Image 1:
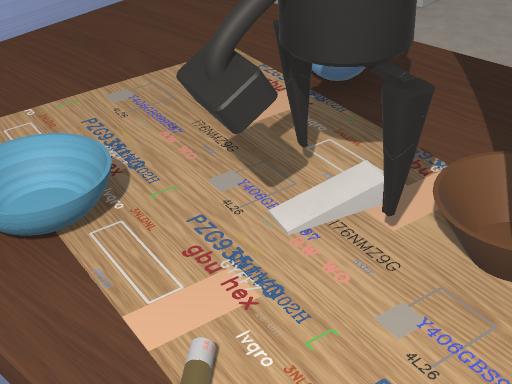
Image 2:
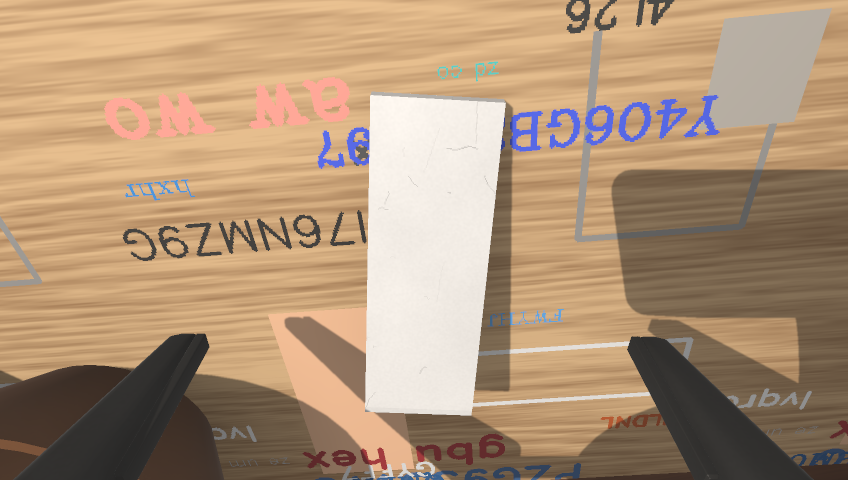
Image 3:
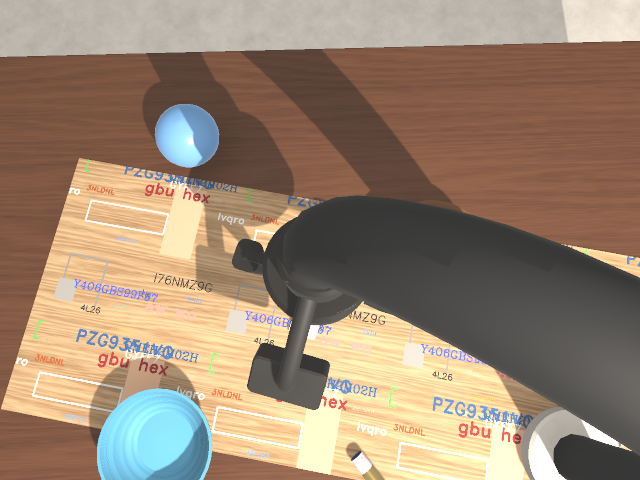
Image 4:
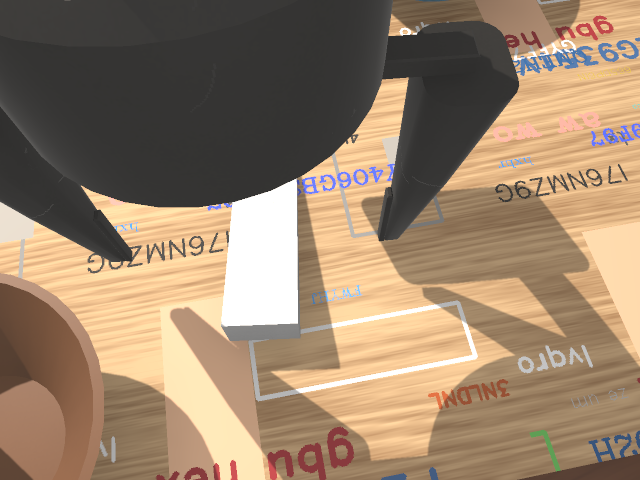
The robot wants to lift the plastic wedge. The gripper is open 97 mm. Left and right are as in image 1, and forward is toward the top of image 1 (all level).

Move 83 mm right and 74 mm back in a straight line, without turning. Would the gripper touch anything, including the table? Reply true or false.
true
